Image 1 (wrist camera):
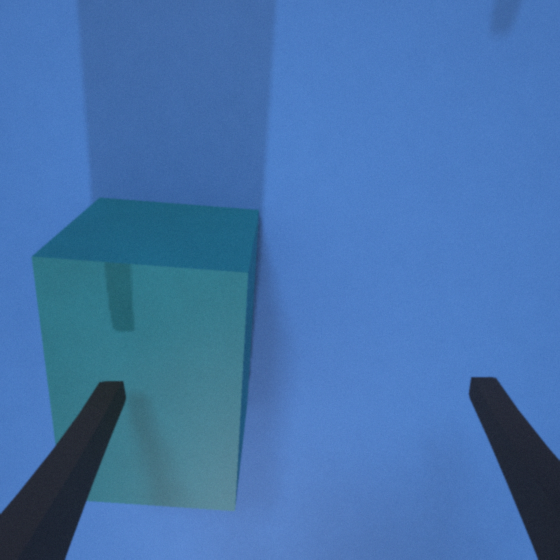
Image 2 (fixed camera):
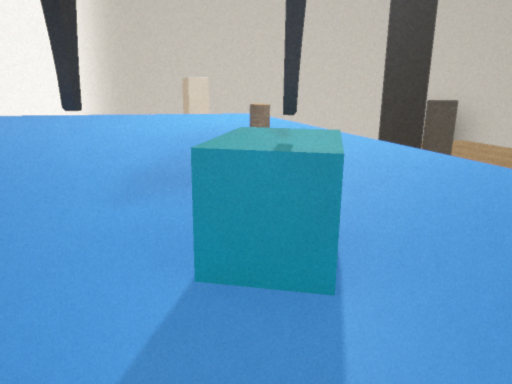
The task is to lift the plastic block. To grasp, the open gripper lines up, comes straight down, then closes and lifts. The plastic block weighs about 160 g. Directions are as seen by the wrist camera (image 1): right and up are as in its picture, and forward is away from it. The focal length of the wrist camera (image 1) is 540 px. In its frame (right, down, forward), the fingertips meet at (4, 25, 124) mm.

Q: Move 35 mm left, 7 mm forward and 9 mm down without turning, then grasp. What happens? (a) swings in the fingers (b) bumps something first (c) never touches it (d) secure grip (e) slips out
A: c

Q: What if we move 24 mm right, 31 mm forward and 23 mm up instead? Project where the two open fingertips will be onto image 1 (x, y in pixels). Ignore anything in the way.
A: (240, 289) and (517, 284)

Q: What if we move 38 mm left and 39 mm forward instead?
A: (36, 363) and (297, 359)
